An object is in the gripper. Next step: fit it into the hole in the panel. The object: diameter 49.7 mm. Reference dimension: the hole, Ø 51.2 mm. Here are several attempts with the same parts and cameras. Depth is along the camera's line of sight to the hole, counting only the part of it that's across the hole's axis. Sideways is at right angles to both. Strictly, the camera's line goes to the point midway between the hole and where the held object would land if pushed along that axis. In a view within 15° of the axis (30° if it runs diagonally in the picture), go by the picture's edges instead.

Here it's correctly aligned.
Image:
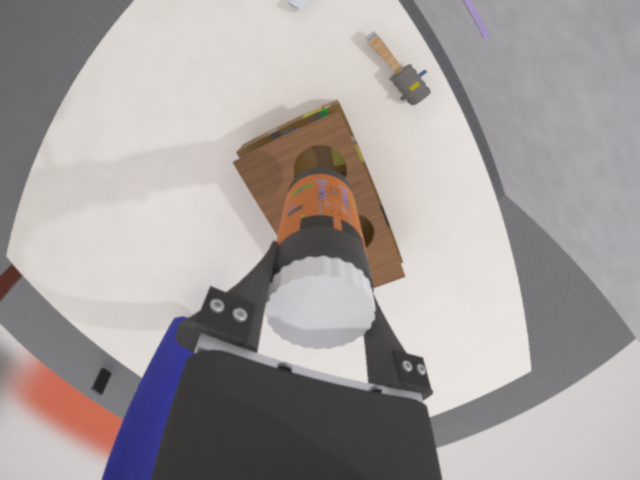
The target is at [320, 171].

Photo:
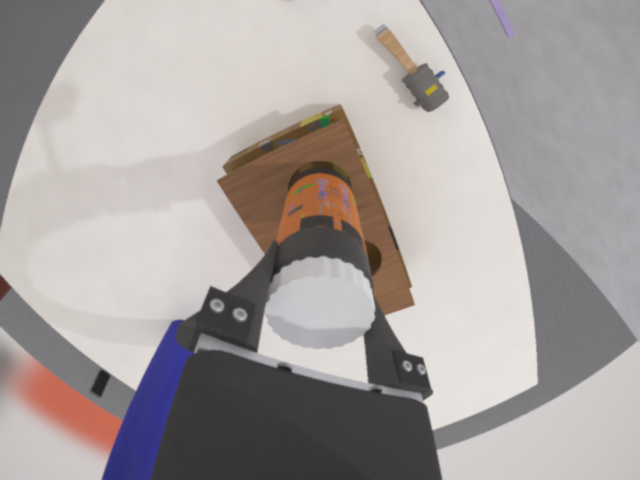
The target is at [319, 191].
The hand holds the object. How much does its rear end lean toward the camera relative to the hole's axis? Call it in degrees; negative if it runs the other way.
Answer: 0
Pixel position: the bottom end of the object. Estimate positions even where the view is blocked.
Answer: [320, 196]
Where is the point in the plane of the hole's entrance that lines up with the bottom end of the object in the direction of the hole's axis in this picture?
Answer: [320, 190]
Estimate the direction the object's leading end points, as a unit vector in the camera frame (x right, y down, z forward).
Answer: [0.00, -0.55, 0.84]

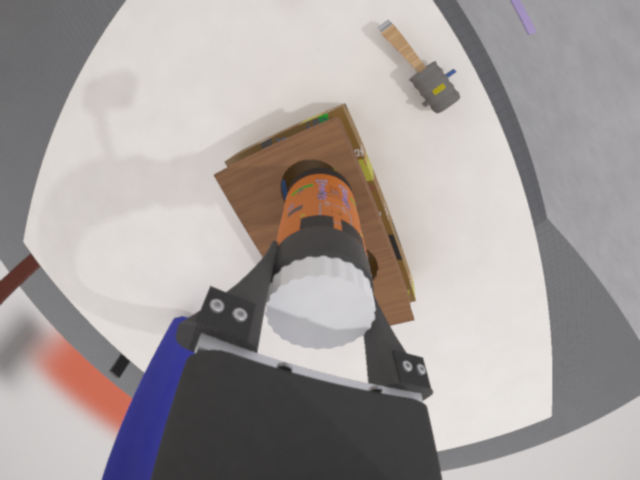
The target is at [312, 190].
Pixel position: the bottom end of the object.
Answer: [320, 197]
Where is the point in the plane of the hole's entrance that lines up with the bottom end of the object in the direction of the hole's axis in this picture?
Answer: [320, 195]
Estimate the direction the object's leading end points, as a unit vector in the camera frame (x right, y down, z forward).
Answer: [0.00, -0.54, 0.84]

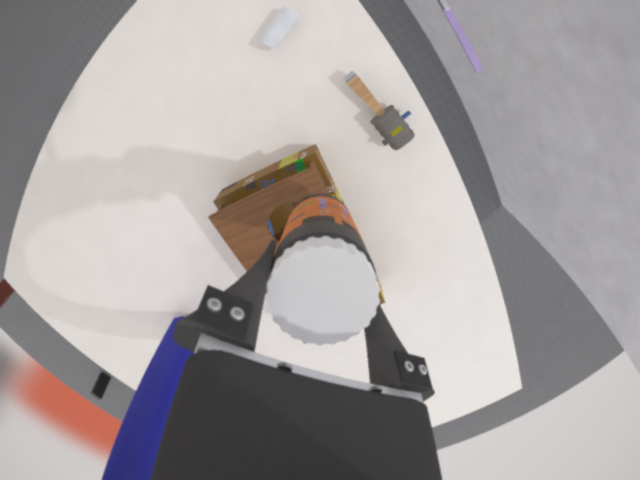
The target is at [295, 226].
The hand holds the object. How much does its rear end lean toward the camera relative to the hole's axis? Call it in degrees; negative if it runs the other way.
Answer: 15
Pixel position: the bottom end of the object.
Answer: [320, 224]
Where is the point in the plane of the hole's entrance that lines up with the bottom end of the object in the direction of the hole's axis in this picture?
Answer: [320, 205]
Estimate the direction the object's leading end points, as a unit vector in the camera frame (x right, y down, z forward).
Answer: [-0.01, -0.31, 0.95]

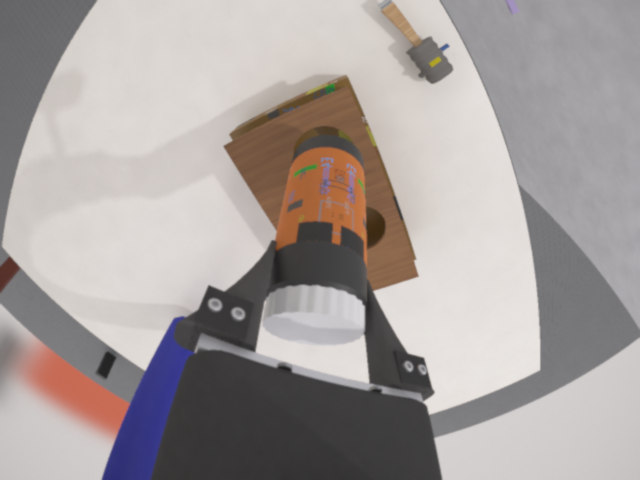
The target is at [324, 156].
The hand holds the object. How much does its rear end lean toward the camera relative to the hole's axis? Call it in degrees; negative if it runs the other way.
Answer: -17
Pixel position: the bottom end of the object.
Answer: [328, 162]
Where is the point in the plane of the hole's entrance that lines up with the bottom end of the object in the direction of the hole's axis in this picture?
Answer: [328, 148]
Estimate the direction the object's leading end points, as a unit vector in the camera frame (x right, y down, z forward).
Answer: [0.08, -0.80, 0.59]

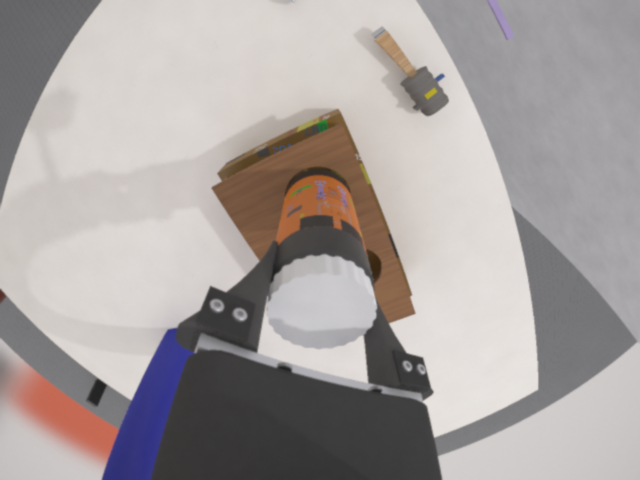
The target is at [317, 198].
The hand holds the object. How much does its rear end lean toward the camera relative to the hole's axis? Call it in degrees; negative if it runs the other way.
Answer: 0
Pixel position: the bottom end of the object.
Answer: [318, 198]
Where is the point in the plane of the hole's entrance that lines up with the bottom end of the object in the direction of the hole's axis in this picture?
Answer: [318, 197]
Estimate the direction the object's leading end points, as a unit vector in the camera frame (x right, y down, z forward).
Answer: [-0.02, -0.53, 0.85]

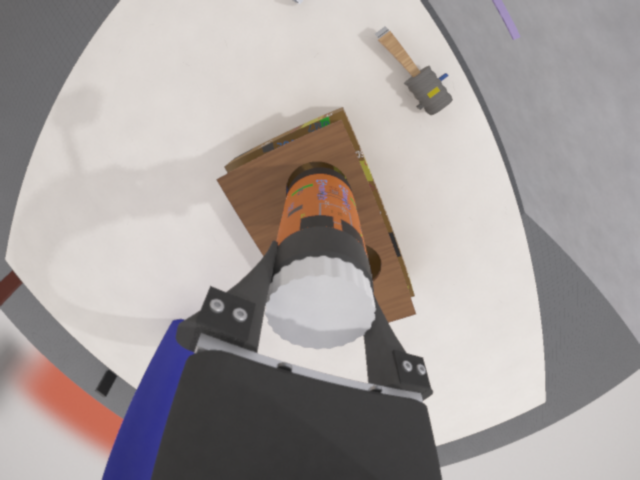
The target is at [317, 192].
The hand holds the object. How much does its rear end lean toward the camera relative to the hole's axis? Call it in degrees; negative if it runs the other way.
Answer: -1
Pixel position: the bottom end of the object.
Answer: [320, 197]
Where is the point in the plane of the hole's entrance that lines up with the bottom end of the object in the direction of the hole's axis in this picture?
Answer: [320, 193]
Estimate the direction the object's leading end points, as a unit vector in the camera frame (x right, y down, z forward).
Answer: [0.00, -0.54, 0.84]
